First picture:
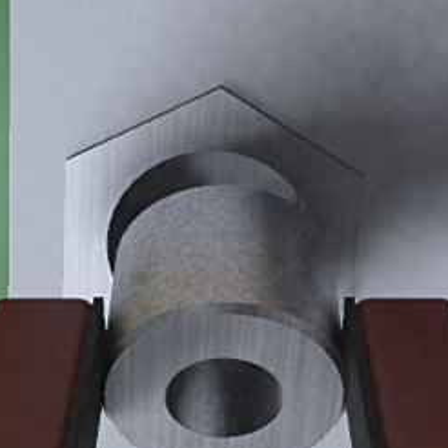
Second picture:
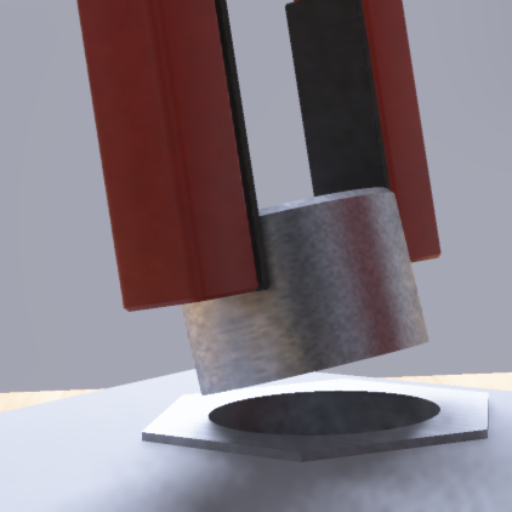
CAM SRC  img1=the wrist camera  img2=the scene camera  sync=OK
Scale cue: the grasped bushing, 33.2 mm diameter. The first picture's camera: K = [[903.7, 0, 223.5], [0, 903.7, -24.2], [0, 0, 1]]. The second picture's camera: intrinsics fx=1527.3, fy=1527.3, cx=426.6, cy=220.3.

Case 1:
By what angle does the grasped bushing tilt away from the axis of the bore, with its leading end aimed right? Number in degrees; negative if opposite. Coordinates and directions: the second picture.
+11.9
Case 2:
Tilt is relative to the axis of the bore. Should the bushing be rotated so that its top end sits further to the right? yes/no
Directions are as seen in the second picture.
yes
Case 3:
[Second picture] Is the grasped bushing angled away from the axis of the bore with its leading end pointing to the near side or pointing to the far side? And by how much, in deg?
7.8° to the near side
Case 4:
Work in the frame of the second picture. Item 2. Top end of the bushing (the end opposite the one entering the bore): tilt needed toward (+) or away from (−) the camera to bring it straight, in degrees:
7.8°
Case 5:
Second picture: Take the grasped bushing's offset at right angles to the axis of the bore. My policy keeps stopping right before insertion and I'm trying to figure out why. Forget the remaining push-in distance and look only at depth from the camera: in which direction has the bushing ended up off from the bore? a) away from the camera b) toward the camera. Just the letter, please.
b
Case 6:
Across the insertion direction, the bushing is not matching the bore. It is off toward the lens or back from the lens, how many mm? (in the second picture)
Toward the lens, 1.8 mm.
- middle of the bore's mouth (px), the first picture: (210, 247)
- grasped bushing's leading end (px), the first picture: (223, 269)
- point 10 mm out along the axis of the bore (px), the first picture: (209, 282)
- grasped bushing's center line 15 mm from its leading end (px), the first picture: (224, 350)
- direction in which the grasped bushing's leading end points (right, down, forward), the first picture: [0.00, -0.46, 0.89]
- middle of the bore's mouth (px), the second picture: (324, 411)
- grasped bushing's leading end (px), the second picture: (316, 367)
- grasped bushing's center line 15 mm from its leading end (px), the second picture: (292, 265)
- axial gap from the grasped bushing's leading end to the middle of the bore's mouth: 6.6 mm
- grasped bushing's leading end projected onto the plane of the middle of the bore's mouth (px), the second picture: (317, 413)
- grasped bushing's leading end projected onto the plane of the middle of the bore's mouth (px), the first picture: (223, 246)
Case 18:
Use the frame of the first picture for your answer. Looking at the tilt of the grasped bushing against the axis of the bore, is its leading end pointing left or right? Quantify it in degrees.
0.3° left
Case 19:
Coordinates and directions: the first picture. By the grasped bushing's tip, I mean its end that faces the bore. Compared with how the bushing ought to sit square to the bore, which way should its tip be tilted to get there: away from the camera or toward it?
Away from the camera
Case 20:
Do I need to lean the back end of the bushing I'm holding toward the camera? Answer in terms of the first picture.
Yes.
